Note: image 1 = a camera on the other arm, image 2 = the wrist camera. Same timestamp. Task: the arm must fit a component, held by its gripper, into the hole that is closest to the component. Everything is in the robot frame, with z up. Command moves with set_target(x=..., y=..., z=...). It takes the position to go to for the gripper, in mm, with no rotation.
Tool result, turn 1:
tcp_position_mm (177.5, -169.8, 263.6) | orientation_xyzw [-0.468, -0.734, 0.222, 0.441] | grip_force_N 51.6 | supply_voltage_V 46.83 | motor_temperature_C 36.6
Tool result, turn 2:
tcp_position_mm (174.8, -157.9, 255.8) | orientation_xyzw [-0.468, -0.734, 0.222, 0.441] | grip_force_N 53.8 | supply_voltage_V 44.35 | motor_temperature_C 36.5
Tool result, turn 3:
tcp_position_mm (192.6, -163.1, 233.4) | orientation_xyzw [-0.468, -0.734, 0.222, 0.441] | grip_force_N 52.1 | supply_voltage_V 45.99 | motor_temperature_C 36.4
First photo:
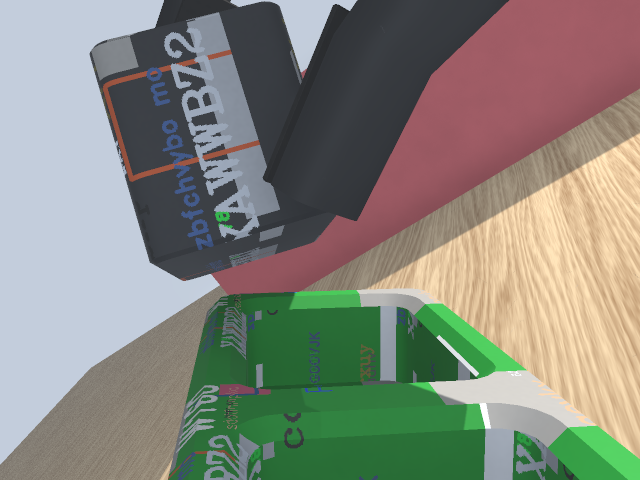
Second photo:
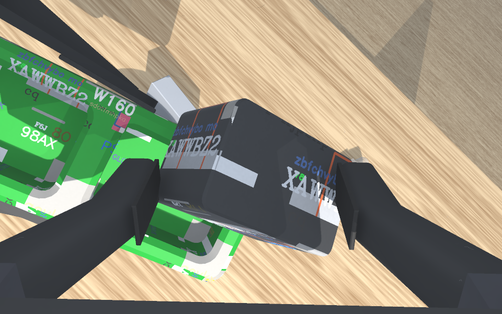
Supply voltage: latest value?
45.99 V
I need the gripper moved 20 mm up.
set_target(x=192.6, y=-163.1, z=253.4)
